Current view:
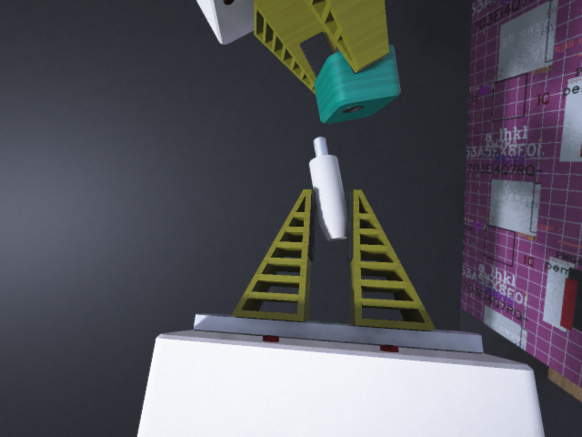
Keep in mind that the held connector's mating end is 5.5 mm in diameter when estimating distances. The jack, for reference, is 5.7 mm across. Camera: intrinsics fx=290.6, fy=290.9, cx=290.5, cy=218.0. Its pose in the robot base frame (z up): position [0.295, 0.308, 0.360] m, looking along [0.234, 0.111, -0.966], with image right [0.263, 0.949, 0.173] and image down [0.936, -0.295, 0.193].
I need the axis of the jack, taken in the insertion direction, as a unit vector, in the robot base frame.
[-0.99, 0.09, -0.13]
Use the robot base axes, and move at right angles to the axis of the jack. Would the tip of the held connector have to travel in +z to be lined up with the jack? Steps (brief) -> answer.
Move right ≈ 15.0 mm, along [0.05, 0.94, 0.33]
Move away from the camera ≈ -21.5 mm, along [0.15, 0.32, -0.94]
z: 15.0 × 0.33 + -21.5 × -0.94 = 25.2 mm
Answer: yes
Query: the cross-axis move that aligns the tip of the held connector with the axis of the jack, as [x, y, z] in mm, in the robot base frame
[-2.6, 7.3, 25.0]
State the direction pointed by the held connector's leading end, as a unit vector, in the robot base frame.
[-0.88, 0.18, -0.44]
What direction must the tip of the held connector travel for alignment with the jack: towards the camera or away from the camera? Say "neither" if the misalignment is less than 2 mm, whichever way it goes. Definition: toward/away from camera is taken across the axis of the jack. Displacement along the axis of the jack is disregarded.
towards
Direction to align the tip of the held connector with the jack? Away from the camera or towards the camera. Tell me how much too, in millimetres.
towards, 21.5 mm
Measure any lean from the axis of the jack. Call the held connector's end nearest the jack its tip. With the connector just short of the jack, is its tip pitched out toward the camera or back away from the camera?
Back away from the camera
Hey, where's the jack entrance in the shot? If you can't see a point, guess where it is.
(352, 109)
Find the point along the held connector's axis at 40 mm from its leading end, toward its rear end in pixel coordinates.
(334, 225)
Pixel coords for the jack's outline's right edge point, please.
(360, 107)
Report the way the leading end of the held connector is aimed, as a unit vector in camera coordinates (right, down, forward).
[-0.14, -0.96, 0.24]
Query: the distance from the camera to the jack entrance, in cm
11.4 cm
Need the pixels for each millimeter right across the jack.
2.9
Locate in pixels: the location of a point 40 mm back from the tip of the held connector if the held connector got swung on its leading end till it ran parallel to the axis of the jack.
(335, 226)
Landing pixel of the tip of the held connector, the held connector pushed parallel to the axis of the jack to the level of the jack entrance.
(317, 129)
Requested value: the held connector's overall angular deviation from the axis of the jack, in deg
19°
